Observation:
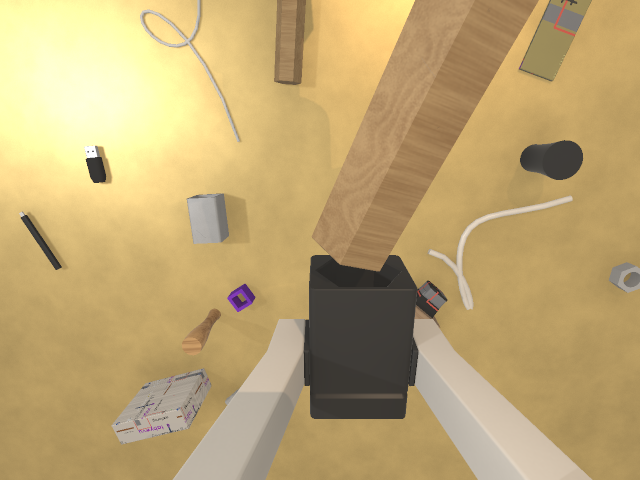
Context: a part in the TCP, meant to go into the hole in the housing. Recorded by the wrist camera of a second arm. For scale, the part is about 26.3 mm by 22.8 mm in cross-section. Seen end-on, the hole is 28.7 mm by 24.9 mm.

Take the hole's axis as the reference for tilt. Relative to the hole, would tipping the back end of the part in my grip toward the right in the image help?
No

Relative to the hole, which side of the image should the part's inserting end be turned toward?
Right

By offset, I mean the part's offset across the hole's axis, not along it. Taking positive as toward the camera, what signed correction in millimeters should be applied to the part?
-7 mm

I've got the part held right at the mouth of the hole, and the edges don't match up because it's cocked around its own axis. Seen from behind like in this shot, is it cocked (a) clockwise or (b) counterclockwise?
b

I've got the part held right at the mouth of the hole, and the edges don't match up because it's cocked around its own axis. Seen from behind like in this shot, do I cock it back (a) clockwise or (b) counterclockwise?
a

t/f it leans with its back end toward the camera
true

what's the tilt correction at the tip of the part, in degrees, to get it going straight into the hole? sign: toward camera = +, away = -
+11°
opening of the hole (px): (359, 270)
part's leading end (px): (349, 246)
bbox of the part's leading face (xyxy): [314, 224, 381, 270]
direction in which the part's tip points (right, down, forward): [-0.36, 0.79, 0.50]
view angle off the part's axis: 61°
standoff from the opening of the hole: 11 mm
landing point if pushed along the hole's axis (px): (348, 277)
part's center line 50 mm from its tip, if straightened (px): (353, 72)
